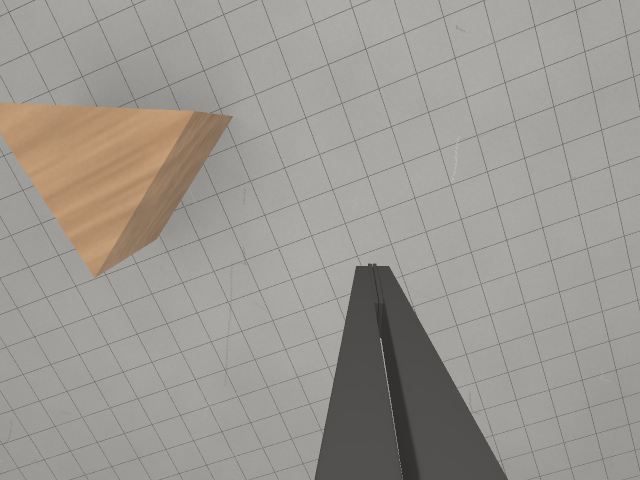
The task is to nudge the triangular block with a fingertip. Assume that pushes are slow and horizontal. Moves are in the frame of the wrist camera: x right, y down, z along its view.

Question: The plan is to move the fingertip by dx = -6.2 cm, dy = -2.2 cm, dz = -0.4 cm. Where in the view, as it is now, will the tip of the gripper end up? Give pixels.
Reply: [112, 190]

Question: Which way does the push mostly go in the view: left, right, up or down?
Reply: left

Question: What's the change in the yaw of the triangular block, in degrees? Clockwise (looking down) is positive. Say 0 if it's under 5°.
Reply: 32
